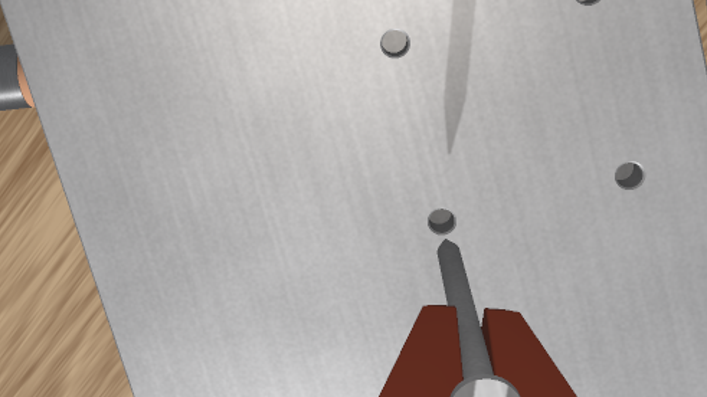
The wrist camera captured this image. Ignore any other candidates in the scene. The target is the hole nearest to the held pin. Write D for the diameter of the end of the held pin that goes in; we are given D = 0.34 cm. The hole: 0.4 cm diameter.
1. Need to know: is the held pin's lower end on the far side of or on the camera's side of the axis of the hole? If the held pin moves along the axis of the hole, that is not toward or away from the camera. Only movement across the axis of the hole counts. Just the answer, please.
far side
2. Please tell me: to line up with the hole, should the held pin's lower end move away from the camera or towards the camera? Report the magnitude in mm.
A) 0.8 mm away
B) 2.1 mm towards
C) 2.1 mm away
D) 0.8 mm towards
D
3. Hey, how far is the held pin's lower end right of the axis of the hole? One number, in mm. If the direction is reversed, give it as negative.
-0.4
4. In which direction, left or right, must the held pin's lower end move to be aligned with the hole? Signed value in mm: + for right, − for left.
0.4
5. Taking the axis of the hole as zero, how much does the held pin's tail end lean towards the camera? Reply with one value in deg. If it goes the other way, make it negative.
-2
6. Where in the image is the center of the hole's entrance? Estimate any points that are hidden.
(442, 221)
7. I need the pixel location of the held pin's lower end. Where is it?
(445, 240)
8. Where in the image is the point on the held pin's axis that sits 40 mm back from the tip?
(476, 368)
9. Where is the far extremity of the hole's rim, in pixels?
(445, 232)
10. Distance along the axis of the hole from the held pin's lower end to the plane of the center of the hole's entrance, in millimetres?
6.9 mm
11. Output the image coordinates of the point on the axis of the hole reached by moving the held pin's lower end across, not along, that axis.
(446, 234)
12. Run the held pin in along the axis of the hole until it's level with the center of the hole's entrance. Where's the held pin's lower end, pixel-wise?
(441, 226)
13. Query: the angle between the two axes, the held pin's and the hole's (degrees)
2°
